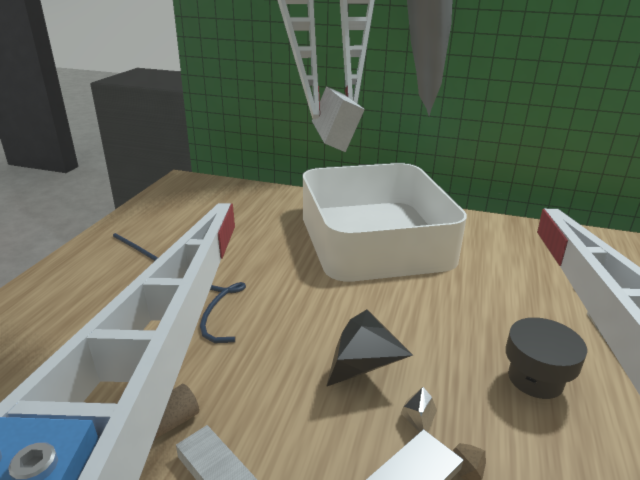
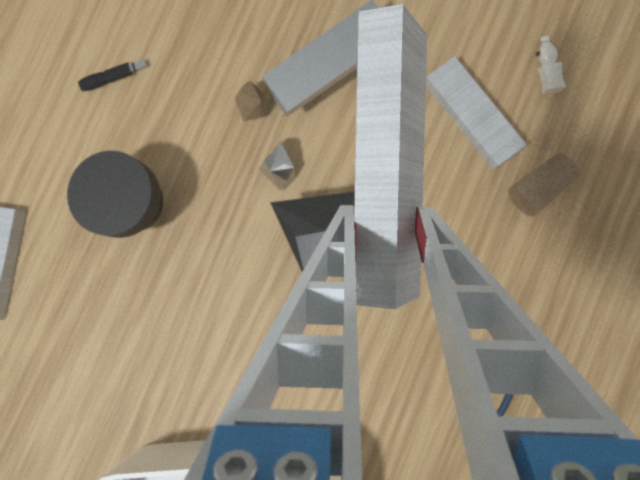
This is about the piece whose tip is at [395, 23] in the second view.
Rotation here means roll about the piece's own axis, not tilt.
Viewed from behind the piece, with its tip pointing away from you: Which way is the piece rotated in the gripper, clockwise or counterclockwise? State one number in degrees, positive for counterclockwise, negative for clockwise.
24
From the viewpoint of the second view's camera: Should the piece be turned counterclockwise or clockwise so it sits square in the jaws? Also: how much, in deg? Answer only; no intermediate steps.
24 degrees clockwise
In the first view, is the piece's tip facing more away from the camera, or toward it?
Toward
